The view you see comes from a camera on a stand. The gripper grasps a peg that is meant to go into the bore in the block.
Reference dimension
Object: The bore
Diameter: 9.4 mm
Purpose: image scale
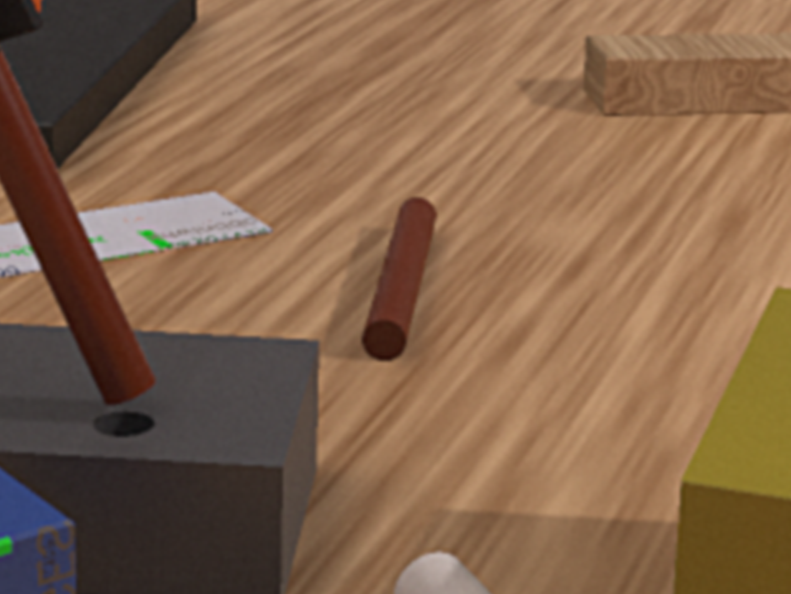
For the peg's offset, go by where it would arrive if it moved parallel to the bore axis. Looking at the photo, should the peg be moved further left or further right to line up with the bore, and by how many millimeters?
Further left, 1 mm

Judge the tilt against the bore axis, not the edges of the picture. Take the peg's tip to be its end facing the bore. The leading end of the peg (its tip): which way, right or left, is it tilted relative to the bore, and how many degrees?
Right, 24°

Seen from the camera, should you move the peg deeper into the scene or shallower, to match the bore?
Shallower

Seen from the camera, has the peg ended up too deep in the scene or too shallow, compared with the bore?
Too deep

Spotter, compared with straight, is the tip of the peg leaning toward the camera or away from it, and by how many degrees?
Toward the camera, 6°
